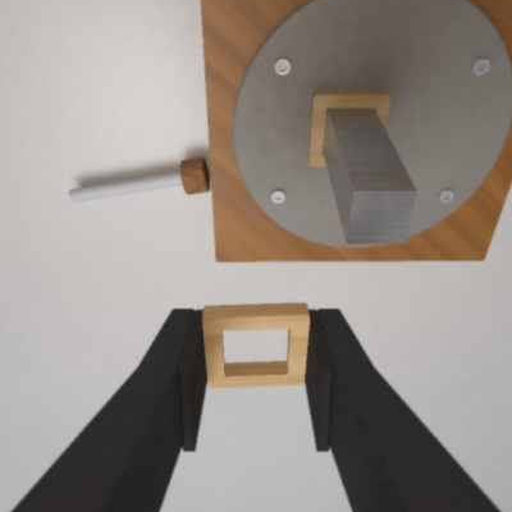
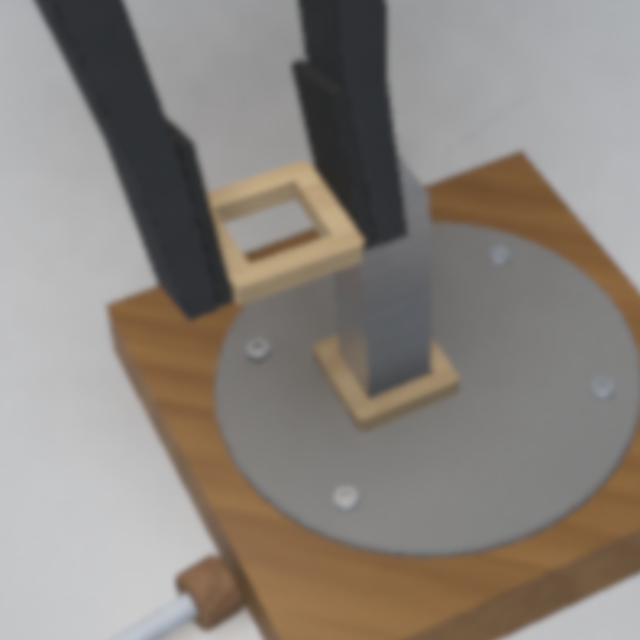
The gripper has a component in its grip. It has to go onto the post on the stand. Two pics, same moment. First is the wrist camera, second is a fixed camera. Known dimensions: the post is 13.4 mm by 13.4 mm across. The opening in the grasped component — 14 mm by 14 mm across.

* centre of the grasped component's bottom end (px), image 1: (255, 339)
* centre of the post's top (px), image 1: (380, 218)
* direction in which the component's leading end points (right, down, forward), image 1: [-0.05, -0.63, 0.78]
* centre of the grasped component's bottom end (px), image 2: (273, 240)
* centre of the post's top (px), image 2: (377, 183)
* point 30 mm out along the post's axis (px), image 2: (371, 49)
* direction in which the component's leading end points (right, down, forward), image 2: [-0.02, 0.77, 0.64]
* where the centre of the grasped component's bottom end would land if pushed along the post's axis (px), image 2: (281, 314)
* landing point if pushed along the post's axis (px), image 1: (254, 290)

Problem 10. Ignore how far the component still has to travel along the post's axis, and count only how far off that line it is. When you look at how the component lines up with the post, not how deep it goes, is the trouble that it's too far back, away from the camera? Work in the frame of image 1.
Yes

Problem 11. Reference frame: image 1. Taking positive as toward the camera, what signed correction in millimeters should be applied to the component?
+14 mm

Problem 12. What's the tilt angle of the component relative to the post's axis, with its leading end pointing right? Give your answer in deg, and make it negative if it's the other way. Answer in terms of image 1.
-2.0

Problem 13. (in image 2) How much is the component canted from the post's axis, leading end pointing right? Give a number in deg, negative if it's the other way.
-1.8

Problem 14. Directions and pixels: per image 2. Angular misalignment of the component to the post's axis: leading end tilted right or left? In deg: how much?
left, 1.8°
